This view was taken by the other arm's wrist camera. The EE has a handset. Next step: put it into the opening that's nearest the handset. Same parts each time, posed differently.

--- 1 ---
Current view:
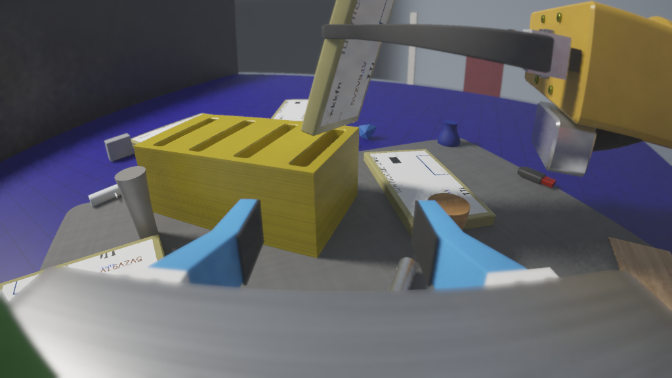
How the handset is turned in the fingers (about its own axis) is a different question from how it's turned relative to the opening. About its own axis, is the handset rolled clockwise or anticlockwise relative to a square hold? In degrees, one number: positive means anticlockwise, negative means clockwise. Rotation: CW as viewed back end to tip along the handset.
-6
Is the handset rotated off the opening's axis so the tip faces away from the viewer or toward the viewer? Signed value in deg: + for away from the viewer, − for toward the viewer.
-1
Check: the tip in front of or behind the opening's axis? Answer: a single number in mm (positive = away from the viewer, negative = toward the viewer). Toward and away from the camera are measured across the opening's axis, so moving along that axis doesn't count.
+1
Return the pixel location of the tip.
(332, 125)
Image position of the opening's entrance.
(320, 144)
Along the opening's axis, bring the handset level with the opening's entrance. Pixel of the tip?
(332, 143)
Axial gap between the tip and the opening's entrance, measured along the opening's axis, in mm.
11 mm

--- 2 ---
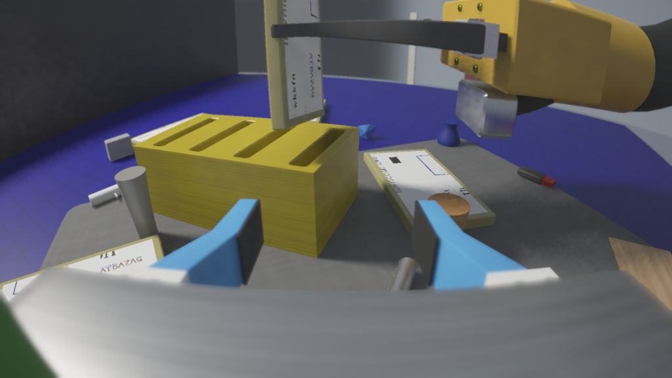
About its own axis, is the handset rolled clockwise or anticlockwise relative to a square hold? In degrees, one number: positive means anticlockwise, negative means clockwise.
-15
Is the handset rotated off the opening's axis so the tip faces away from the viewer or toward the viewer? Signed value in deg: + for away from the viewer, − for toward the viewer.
-10
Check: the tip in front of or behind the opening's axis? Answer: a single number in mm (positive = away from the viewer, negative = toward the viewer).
+4
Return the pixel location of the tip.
(301, 121)
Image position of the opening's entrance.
(320, 144)
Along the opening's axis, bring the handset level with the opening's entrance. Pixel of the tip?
(302, 142)
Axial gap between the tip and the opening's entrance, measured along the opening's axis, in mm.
13 mm

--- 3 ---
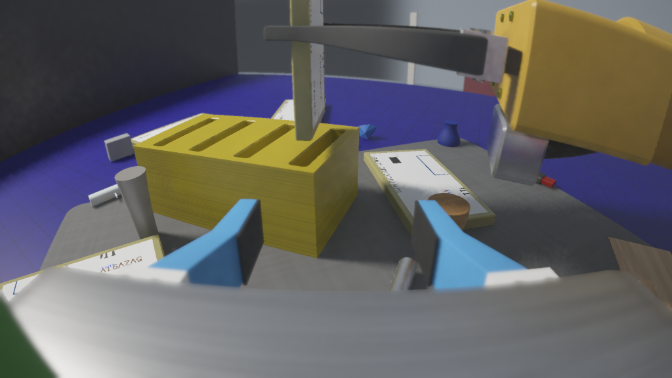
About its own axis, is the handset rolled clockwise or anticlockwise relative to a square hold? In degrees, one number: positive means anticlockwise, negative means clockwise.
+16
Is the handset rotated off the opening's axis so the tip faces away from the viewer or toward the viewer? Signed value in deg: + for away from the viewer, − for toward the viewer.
-2
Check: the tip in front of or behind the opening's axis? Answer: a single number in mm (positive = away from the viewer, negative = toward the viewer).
+2
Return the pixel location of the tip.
(312, 124)
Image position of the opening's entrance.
(320, 144)
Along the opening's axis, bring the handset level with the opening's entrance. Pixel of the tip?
(312, 143)
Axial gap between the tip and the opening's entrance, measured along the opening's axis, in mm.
12 mm

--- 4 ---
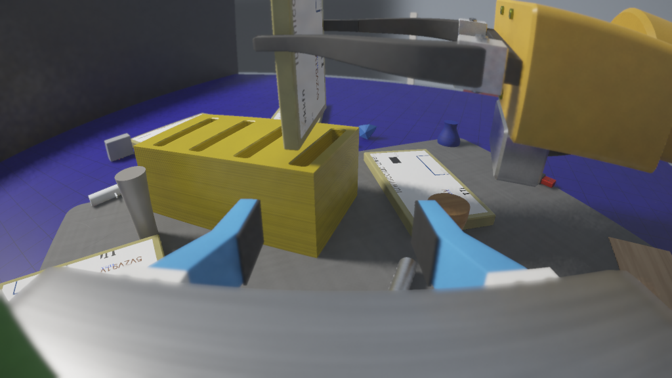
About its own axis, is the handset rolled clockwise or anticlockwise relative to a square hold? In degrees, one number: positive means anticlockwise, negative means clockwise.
+9
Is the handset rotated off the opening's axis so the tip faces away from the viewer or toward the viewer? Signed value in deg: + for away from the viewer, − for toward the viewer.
+6
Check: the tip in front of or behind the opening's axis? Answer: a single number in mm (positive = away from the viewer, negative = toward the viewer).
+3
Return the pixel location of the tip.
(307, 126)
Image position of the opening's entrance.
(320, 144)
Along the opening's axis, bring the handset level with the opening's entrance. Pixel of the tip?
(308, 143)
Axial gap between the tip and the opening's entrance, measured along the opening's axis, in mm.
11 mm

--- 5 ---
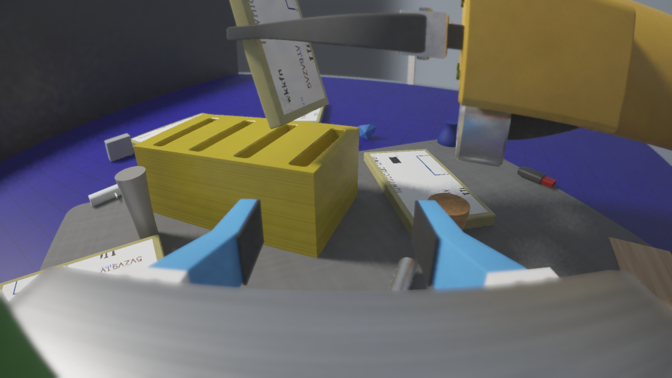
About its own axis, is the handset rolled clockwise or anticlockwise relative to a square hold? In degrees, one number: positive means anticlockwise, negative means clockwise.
0
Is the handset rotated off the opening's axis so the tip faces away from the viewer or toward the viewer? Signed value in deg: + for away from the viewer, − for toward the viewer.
-10
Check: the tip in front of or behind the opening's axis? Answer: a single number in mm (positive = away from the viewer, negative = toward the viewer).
+3
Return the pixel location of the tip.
(303, 114)
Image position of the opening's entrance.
(320, 144)
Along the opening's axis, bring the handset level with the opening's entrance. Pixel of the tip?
(304, 143)
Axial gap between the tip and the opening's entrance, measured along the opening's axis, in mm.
18 mm

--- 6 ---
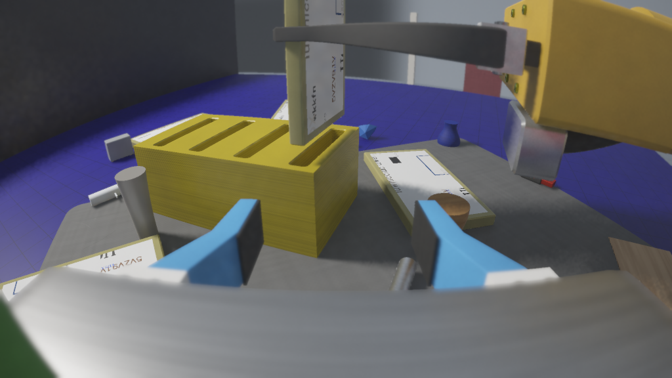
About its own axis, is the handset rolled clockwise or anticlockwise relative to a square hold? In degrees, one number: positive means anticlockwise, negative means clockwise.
0
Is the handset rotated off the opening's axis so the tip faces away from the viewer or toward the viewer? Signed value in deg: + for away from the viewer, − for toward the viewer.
0
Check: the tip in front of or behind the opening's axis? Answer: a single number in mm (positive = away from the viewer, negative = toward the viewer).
0
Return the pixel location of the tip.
(320, 127)
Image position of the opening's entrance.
(320, 144)
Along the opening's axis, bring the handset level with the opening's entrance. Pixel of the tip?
(320, 144)
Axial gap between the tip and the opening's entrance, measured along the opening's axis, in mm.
11 mm
